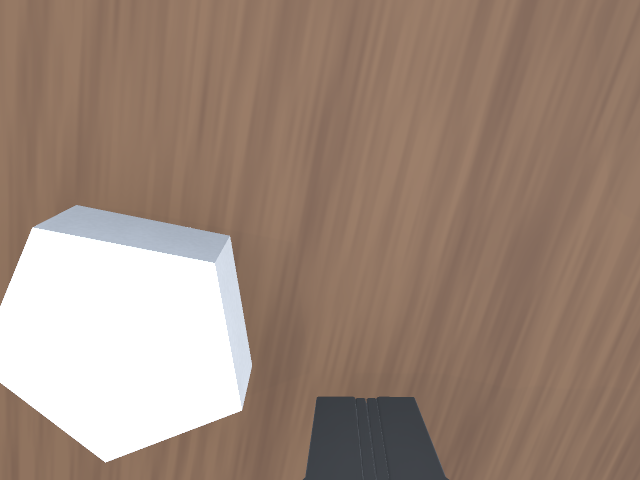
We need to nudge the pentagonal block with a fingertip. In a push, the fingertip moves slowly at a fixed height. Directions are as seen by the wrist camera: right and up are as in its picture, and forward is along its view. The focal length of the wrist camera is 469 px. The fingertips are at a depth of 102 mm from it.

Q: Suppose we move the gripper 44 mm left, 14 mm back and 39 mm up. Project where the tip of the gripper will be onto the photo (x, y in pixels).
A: (139, 237)

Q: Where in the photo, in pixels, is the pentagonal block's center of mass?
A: (130, 330)

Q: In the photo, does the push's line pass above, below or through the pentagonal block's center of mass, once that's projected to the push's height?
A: Above it

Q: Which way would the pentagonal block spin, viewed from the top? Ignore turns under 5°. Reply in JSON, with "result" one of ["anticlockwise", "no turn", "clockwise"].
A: {"result": "anticlockwise"}

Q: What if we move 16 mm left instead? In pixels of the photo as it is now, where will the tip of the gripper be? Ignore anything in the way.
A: (290, 417)
